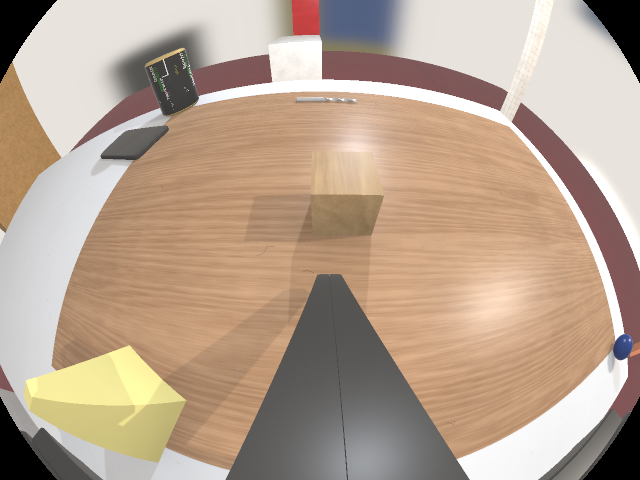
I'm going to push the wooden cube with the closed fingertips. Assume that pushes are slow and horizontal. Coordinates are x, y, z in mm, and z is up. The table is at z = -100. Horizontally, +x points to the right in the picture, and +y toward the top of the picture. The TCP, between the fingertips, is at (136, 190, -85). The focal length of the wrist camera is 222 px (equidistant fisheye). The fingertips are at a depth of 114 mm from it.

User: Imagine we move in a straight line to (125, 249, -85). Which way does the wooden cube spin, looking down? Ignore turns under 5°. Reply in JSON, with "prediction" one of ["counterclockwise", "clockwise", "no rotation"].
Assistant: {"prediction": "clockwise"}

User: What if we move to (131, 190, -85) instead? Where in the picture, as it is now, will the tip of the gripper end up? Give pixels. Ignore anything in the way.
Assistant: (317, 276)

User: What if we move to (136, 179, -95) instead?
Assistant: (328, 302)

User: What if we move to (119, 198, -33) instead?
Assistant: (282, 195)
